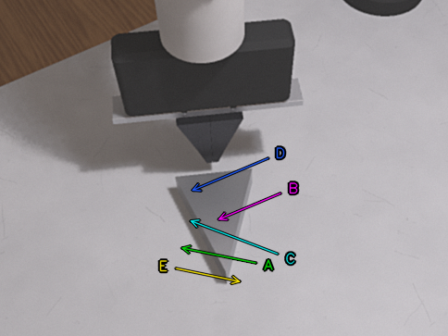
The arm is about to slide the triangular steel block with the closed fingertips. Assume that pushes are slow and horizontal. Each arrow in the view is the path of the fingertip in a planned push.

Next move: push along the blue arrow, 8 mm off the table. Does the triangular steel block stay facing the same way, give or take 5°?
No
